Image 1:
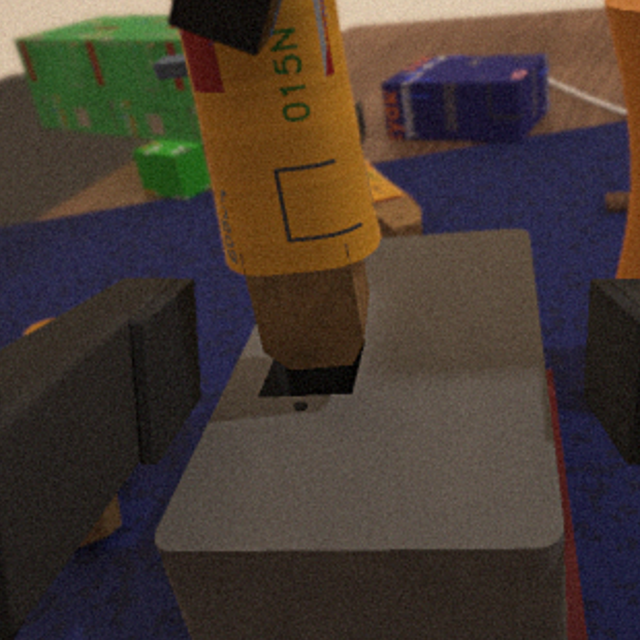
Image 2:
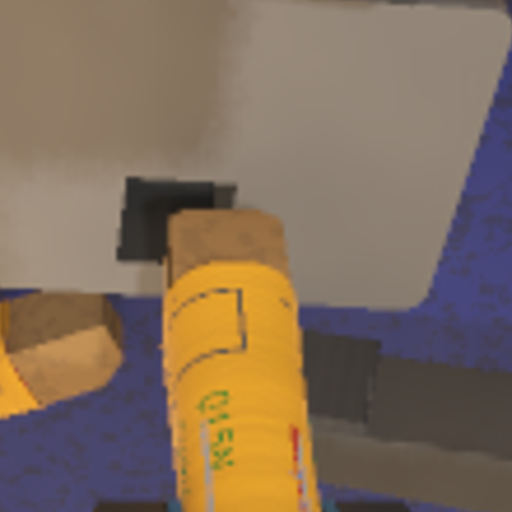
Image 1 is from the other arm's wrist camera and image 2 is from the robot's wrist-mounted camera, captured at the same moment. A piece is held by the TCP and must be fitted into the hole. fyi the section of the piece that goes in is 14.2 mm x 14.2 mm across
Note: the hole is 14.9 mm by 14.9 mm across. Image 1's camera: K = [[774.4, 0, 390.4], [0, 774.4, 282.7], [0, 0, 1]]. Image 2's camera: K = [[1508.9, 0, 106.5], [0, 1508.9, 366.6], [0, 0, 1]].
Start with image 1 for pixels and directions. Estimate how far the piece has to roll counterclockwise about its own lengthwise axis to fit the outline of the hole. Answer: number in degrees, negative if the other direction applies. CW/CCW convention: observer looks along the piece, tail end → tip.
-4
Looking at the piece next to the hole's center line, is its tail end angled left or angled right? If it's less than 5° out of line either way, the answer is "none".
none
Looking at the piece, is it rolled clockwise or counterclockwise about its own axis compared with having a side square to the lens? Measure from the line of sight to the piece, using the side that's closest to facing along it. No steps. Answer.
Clockwise
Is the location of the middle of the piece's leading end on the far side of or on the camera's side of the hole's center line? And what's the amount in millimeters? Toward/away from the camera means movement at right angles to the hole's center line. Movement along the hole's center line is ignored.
5.8 mm to the camera's side
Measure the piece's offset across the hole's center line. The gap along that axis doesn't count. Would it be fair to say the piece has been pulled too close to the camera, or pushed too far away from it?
pulled
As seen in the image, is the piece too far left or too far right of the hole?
Too far right
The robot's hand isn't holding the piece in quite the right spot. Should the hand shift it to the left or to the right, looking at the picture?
It should shift it to the left.
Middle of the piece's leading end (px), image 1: (324, 350)
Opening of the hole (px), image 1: (313, 367)
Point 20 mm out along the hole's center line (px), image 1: (290, 256)
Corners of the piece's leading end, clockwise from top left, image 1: (299, 336), (356, 331), (352, 364), (290, 370)
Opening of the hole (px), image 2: (175, 223)
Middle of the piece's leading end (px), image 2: (218, 235)
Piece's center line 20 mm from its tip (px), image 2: (229, 342)
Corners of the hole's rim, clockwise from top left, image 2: (126, 177), (238, 184), (221, 267), (115, 261)
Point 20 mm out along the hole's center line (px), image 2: (183, 325)
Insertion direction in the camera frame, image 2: [-0.02, -0.71, 0.70]
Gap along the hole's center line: 6.4 mm
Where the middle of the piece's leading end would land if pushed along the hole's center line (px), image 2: (215, 204)
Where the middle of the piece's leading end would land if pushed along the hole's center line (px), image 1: (331, 384)
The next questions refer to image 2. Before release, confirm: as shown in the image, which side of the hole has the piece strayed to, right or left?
Right
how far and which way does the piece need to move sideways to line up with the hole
5.6 mm left
